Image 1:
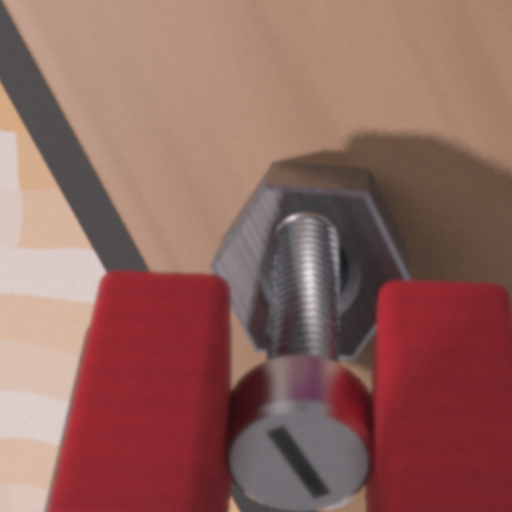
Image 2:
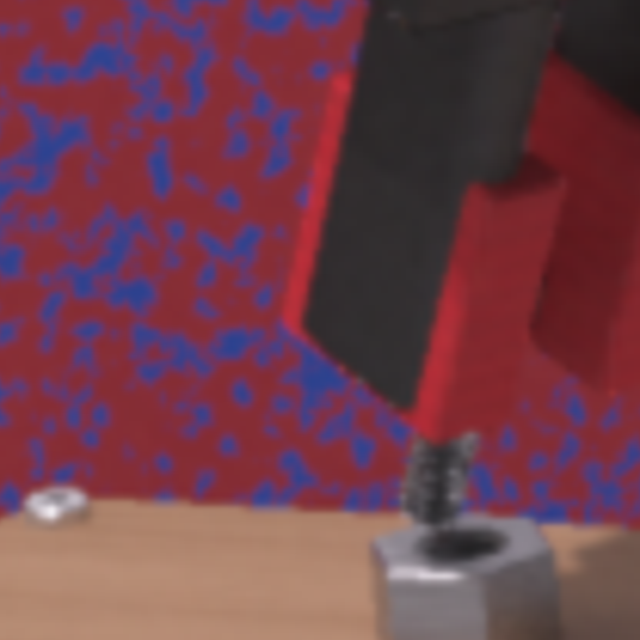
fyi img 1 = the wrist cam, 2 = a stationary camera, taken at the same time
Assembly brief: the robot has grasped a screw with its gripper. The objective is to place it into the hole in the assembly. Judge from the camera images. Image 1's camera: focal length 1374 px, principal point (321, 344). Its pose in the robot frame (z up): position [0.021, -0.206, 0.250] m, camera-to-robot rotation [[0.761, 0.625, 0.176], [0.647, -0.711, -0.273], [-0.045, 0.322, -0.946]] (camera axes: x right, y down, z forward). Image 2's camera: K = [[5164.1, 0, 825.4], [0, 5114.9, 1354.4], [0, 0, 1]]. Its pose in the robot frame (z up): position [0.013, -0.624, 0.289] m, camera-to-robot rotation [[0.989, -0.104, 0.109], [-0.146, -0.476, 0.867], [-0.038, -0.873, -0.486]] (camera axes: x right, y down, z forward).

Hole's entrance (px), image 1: (310, 275)
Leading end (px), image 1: (306, 238)
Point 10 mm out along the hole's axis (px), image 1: (302, 313)
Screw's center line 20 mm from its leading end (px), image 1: (300, 416)
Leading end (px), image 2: (428, 512)
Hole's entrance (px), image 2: (462, 543)
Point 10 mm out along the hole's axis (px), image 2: (452, 424)
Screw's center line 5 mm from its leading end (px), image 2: (441, 460)
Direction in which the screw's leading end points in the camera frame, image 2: [-0.25, 0.73, 0.64]
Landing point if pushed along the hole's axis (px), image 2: (430, 535)
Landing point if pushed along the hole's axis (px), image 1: (308, 232)
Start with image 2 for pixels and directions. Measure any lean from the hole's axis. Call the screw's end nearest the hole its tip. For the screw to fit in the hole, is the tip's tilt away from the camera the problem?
Yes
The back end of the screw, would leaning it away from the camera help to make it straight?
Yes
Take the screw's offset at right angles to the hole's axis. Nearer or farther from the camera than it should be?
farther
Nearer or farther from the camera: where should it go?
nearer
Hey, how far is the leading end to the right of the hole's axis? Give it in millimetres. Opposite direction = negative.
-2.5
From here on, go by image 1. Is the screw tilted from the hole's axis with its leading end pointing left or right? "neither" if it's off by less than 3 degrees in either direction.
Left
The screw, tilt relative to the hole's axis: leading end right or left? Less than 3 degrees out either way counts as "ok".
Left
